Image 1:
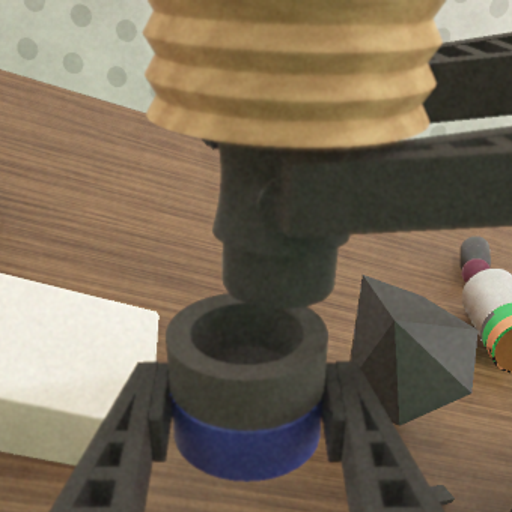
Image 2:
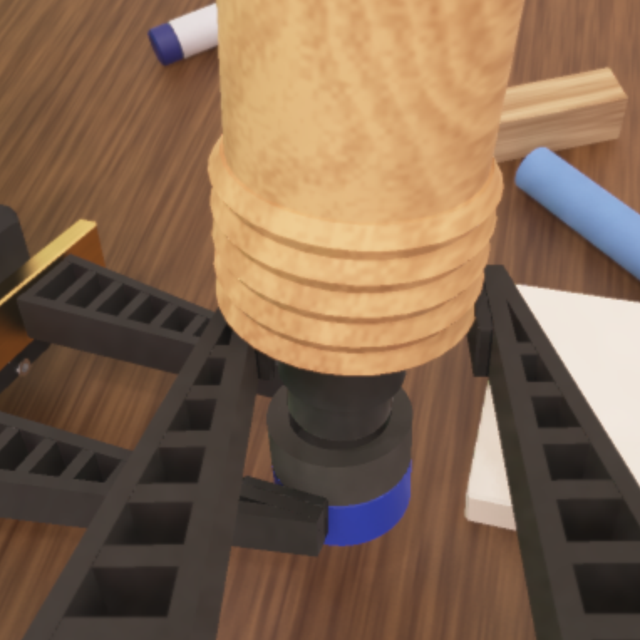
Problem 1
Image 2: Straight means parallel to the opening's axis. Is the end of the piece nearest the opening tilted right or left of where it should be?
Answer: left

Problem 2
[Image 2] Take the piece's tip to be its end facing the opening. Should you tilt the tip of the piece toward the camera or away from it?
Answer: toward

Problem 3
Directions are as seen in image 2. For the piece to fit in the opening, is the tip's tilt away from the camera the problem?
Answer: Yes

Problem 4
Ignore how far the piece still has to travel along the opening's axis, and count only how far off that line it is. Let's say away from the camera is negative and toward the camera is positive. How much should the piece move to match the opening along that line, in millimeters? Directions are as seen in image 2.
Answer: -5.9 mm

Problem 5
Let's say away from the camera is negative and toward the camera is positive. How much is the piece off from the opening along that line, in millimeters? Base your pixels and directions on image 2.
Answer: +5.9 mm
